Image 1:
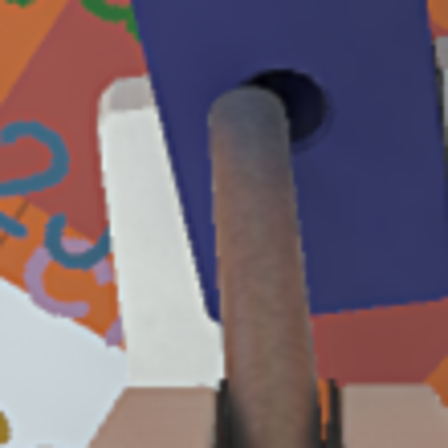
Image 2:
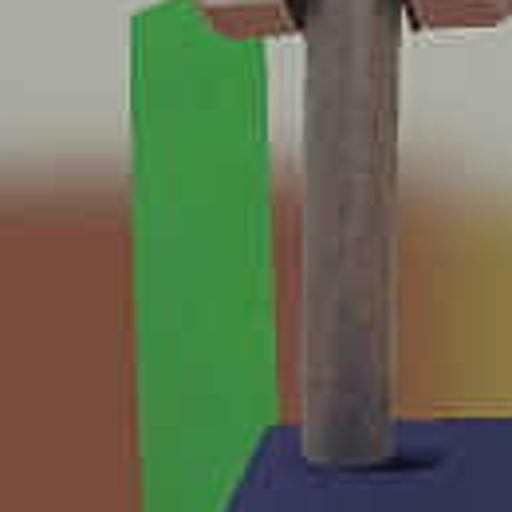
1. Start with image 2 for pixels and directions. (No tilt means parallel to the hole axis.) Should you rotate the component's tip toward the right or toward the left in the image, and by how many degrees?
Toward the right, 2.7°

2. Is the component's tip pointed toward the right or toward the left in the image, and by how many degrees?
Toward the left, 2.7°

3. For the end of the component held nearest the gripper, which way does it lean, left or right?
right

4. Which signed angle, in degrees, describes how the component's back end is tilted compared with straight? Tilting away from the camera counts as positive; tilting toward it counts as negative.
-6.8°

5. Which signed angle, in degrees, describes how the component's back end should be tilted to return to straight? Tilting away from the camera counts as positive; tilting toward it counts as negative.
+6.8°

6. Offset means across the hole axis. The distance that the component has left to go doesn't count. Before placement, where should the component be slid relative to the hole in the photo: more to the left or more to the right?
It should be slid more to the right.

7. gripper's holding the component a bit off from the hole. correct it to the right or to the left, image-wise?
to the right
